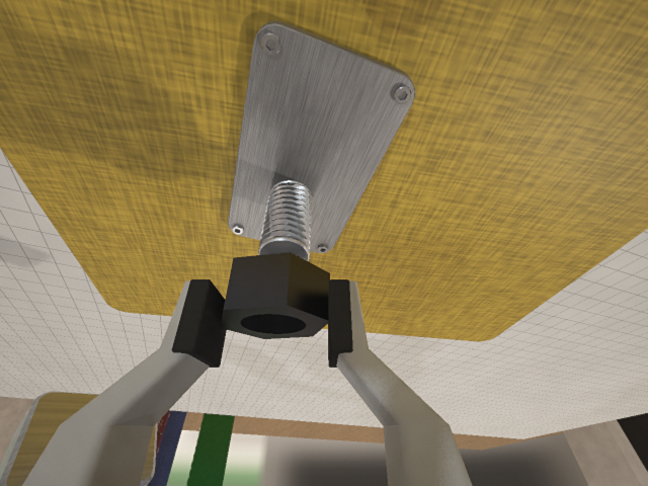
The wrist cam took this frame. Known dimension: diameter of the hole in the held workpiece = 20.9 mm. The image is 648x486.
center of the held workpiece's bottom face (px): (278, 277)
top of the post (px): (284, 256)
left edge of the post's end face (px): (259, 253)
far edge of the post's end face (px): (282, 271)
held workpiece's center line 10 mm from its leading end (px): (275, 304)
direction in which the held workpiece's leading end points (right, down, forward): [0.00, -0.84, 0.54]
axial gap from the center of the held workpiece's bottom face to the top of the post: 10.0 mm
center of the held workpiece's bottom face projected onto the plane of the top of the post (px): (280, 255)
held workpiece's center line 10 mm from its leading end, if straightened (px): (275, 301)
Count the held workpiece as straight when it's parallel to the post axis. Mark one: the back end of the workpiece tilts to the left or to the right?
right
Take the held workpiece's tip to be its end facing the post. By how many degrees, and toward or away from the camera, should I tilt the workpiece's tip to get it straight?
10 degrees, away from the camera.
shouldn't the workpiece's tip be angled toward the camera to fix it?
no
